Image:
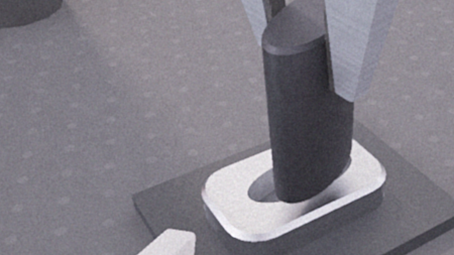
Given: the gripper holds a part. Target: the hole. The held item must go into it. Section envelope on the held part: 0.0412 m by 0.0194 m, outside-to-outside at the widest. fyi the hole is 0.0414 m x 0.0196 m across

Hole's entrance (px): (301, 175)
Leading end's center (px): (314, 166)
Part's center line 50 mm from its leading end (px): (312, 20)
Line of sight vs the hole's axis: 49°
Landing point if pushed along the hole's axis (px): (315, 189)
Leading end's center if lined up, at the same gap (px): (300, 151)
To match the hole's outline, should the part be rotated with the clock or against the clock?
with
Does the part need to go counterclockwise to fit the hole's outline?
No
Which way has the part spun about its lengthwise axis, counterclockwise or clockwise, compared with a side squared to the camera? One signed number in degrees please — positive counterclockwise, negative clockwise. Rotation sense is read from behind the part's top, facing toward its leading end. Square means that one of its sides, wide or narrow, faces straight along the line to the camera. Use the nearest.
-27
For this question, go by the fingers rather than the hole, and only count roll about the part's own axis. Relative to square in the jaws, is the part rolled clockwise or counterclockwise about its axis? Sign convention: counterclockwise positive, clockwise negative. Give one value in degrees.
22
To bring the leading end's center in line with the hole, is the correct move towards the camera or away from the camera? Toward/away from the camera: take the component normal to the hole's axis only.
Away
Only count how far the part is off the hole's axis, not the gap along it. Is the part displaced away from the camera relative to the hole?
No
